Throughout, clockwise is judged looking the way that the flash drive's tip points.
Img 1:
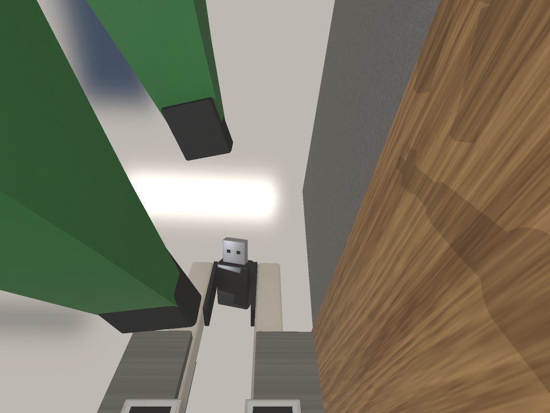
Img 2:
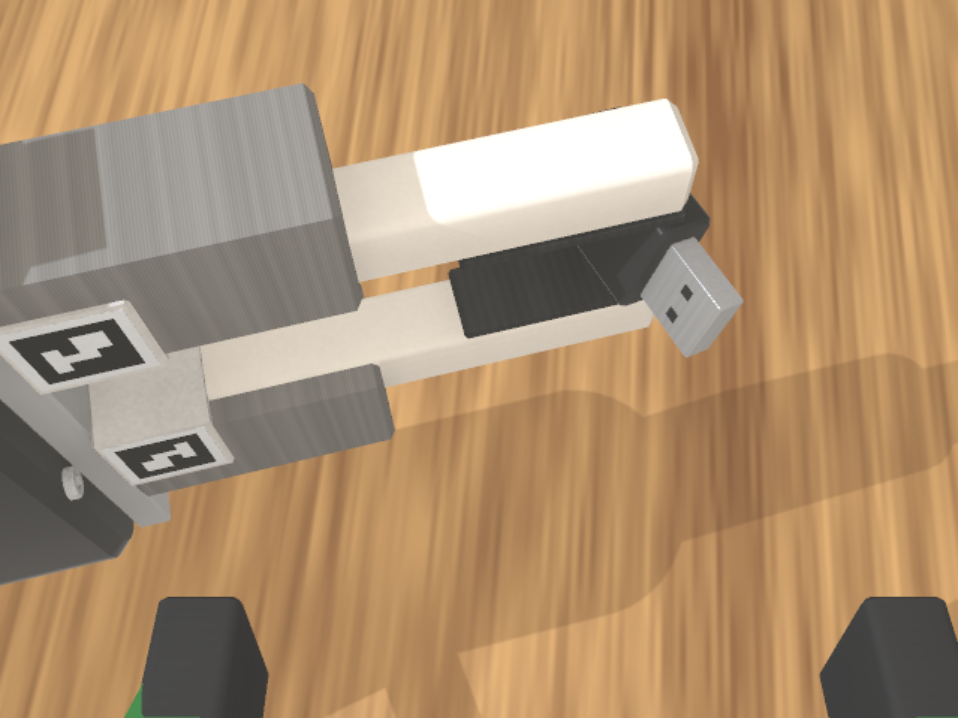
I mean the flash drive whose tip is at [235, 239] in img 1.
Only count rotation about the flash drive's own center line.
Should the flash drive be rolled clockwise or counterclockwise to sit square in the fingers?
Clockwise
